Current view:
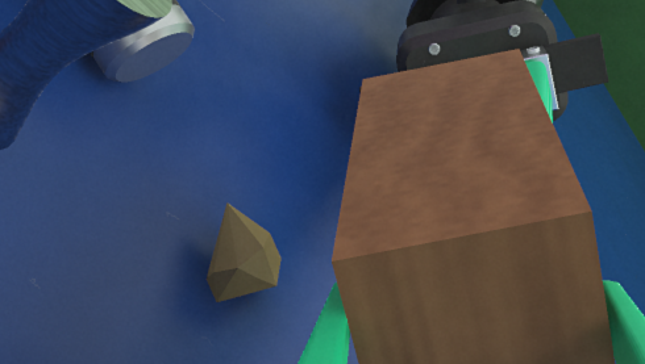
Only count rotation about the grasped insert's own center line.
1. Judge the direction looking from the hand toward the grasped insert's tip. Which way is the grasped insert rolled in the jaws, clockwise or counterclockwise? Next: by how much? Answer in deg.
12° counterclockwise
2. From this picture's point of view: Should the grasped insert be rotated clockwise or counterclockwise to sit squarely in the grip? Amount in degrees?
12° clockwise
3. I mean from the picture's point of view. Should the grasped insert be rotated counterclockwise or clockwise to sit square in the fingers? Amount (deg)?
12° clockwise
